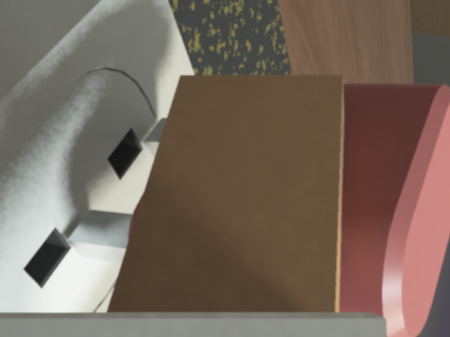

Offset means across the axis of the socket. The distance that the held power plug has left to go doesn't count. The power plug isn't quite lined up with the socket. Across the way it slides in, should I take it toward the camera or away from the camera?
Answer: toward

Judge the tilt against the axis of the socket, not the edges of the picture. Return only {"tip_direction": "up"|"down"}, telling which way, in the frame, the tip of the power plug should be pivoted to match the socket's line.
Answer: {"tip_direction": "up"}

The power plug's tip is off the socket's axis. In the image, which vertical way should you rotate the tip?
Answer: Up

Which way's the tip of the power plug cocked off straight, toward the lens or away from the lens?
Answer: Away

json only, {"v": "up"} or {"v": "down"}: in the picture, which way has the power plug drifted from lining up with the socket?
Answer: {"v": "up"}

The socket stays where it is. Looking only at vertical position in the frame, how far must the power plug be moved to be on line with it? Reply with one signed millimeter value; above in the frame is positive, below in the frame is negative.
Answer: -4.3 mm
